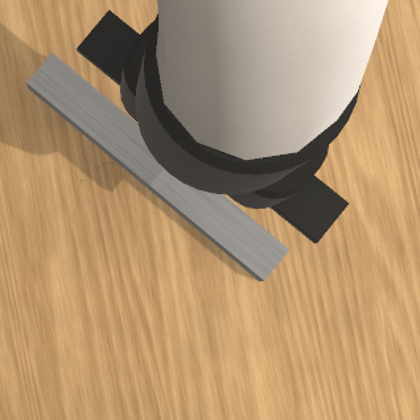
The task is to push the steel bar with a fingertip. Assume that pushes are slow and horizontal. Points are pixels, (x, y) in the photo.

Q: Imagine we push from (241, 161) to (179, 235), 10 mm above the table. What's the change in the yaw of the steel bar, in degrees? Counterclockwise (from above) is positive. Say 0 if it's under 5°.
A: -22
